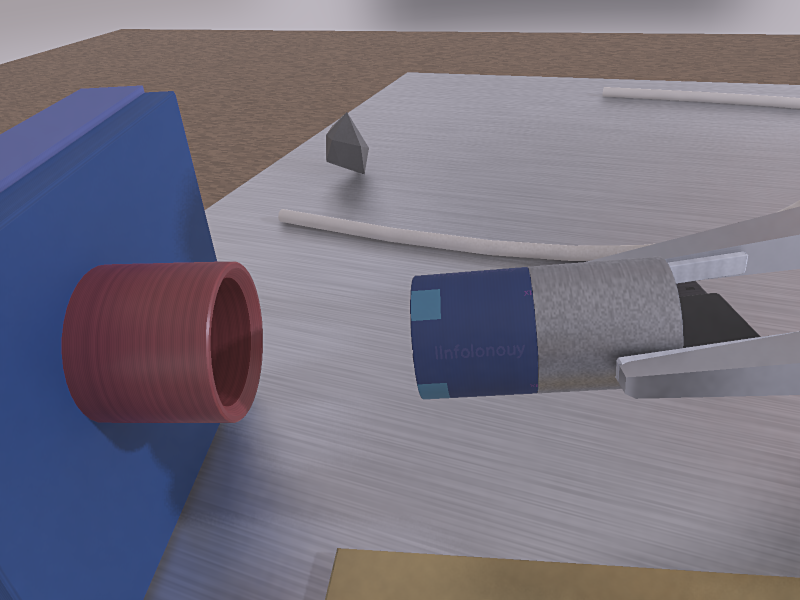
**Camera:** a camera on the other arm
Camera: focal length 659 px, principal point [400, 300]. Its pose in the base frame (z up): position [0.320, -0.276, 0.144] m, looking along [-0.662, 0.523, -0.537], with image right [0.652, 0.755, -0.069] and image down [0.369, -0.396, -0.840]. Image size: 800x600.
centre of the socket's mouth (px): [239, 341]
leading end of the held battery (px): [417, 337]
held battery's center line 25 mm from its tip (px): [538, 329]
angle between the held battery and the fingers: 8°
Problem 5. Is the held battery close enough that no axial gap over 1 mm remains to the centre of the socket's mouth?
no
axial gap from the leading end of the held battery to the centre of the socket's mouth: 3.87 cm
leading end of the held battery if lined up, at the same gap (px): [417, 339]
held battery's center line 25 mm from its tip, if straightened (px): [538, 335]
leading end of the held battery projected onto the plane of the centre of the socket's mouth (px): [239, 339]
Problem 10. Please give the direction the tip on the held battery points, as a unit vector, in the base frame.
[-0.71, -0.70, -0.07]
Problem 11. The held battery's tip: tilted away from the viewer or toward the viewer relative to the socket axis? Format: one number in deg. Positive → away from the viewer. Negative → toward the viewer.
2
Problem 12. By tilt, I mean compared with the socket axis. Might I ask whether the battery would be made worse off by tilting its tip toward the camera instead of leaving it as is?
No
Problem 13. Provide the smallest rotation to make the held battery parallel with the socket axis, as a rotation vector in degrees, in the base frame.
[-3, 3, 0]
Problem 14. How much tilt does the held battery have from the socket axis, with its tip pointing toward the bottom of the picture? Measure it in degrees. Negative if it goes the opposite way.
3
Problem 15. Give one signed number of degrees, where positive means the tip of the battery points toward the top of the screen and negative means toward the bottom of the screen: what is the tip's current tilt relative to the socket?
-3
